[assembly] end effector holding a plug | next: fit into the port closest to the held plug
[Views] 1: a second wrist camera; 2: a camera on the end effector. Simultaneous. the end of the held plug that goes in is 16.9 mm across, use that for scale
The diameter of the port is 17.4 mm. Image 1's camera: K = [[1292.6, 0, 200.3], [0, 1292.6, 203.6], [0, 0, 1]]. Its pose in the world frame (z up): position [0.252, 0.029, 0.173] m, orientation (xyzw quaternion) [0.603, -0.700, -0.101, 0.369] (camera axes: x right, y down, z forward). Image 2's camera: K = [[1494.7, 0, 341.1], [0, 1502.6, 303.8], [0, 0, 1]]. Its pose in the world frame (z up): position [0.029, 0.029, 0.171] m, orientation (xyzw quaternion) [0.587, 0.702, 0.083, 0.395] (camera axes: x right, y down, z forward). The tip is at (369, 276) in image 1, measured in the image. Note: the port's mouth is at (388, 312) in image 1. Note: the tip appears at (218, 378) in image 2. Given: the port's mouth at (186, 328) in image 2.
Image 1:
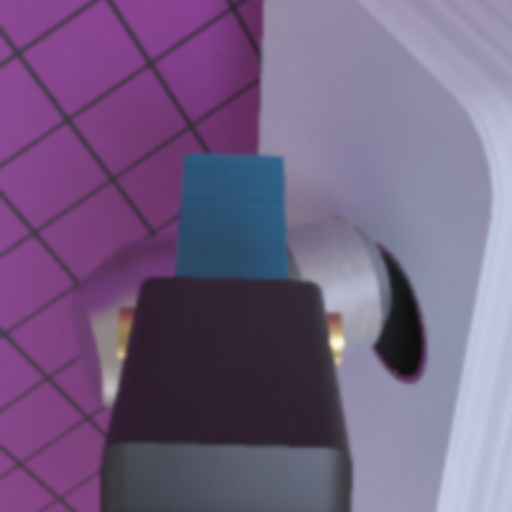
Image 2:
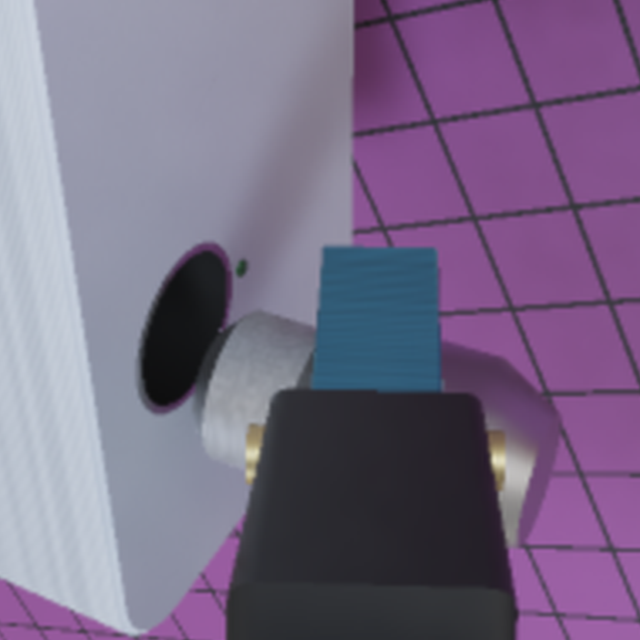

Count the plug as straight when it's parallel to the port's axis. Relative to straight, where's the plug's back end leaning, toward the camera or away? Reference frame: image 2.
It's leaning away from the camera.

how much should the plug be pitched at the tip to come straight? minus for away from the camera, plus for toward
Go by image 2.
-3°

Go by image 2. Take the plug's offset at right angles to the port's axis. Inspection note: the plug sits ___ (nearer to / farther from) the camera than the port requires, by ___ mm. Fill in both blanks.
Farther from, 5.6 mm

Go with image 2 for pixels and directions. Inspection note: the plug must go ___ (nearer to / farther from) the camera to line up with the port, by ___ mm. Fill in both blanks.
Nearer to, 5.6 mm

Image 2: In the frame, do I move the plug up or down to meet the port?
up

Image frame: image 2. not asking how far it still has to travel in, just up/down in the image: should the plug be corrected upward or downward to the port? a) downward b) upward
b
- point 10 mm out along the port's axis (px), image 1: (319, 334)
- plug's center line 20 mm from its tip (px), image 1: (220, 313)
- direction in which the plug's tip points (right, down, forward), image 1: [0.94, -0.21, 0.26]
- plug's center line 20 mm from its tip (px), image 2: (387, 432)
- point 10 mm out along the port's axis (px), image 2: (268, 357)
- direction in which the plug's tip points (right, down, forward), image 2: [-0.92, -0.27, 0.30]
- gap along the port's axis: 3.0 mm
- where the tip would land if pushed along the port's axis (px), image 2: (194, 370)
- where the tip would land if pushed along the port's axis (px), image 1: (390, 270)
